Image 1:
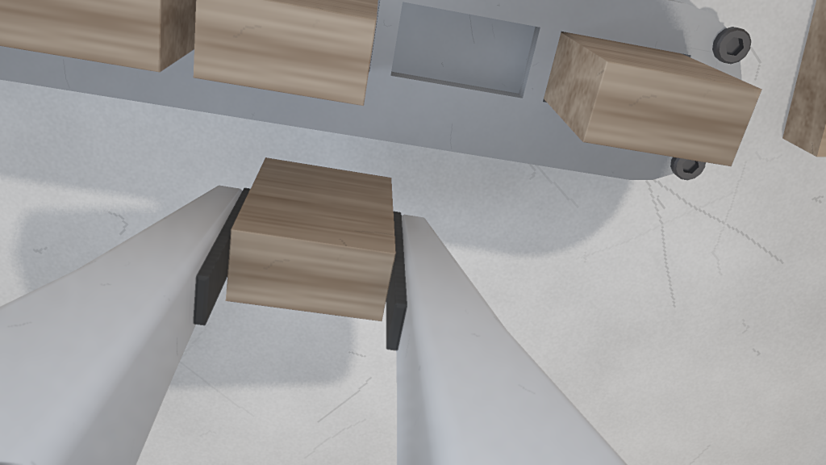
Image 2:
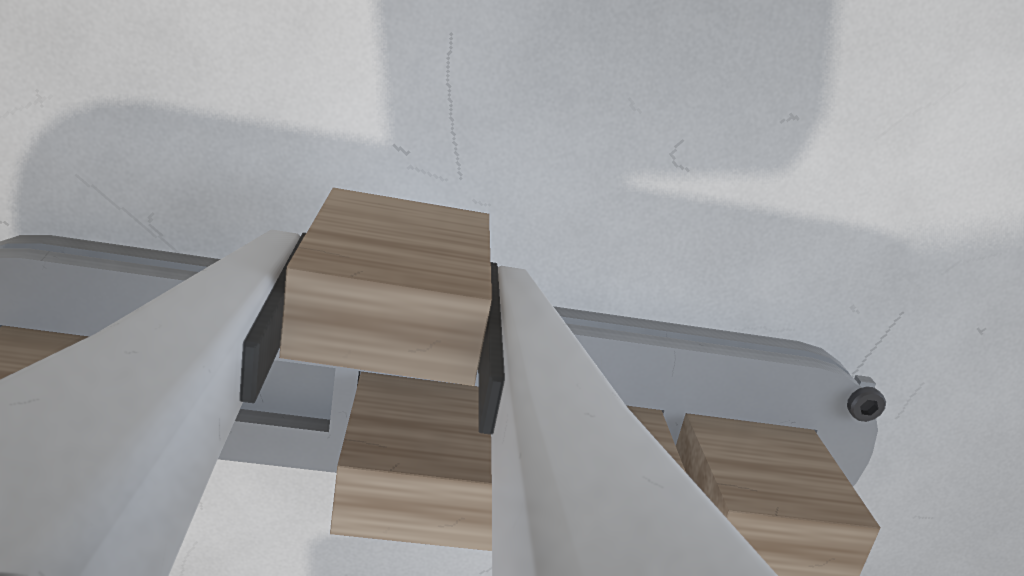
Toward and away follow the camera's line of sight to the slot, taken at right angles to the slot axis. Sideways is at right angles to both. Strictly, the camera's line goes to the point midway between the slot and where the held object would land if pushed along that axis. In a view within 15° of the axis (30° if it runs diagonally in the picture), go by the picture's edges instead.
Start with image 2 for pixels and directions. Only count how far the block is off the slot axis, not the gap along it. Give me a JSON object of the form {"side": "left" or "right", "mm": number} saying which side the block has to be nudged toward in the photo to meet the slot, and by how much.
{"side": "left", "mm": 14.0}
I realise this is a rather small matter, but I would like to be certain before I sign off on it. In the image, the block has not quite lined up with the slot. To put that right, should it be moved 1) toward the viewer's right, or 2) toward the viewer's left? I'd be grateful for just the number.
2
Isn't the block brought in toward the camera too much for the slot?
Yes
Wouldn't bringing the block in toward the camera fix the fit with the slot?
No
